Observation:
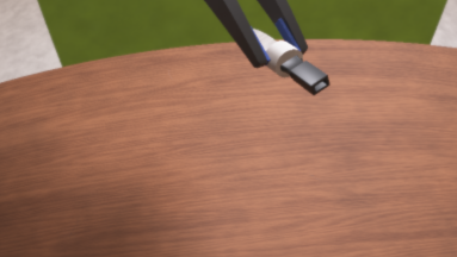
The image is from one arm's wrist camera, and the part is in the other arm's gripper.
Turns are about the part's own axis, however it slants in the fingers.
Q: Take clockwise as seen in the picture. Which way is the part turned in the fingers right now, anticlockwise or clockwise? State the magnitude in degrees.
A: anticlockwise, 19 degrees
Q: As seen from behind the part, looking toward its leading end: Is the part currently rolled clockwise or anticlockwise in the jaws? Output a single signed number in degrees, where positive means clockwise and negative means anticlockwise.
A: 19
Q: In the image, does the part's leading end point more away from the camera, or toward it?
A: toward
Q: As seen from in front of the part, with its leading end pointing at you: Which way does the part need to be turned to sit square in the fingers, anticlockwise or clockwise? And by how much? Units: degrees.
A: clockwise, 19 degrees
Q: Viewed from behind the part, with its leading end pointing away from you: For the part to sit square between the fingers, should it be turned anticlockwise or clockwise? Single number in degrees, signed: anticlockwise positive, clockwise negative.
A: 19
